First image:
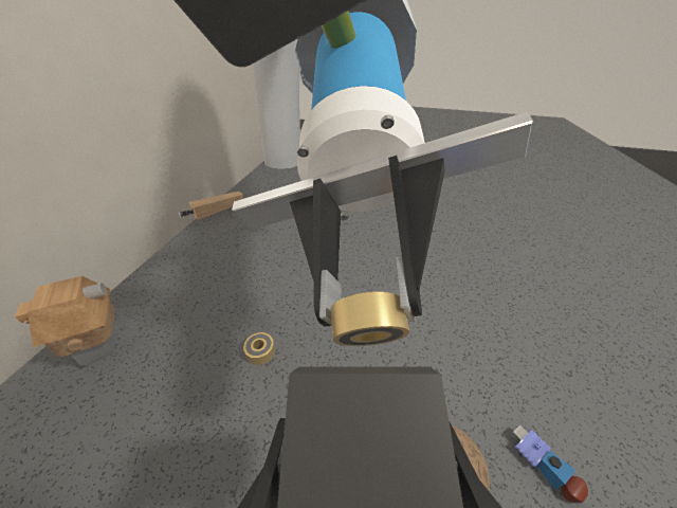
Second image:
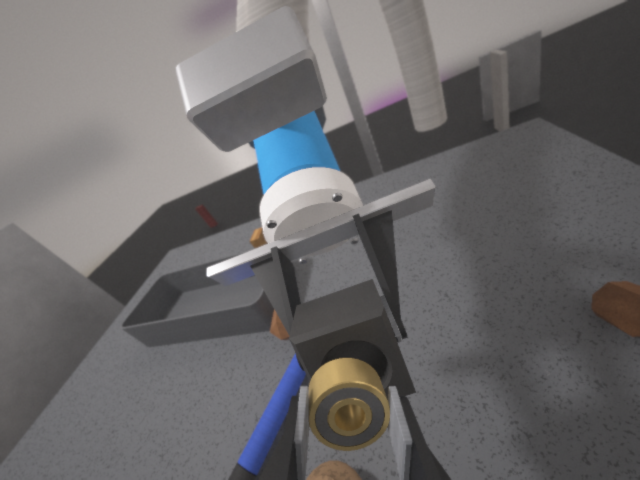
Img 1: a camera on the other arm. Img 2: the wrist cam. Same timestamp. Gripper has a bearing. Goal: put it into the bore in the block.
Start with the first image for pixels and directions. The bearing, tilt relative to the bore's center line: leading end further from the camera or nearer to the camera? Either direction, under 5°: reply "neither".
neither

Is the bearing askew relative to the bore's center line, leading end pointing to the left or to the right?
right

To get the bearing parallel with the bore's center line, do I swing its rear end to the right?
yes

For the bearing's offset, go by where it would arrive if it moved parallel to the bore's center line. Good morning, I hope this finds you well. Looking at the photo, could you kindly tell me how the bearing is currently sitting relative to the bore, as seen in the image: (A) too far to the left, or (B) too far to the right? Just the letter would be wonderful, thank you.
B

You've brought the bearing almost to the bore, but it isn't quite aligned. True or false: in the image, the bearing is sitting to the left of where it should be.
False

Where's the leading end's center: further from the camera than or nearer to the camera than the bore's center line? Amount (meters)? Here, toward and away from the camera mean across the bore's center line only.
nearer, 0.0036 m

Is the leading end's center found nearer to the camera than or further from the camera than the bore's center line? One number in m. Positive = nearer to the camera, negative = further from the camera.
0.0036
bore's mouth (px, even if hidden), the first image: (360, 377)
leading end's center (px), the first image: (371, 337)
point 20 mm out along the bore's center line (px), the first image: (358, 313)
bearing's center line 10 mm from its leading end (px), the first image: (366, 306)
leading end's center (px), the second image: (345, 390)
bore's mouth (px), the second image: (355, 371)
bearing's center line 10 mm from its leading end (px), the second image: (349, 416)
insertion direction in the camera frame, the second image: [0.03, -0.25, 0.97]
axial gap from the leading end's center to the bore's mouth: 0.0111 m
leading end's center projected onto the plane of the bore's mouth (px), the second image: (343, 366)
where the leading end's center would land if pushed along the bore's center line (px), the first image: (373, 375)

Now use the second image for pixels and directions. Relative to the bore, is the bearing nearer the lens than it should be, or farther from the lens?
Nearer

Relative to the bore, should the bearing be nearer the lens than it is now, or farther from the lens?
Farther
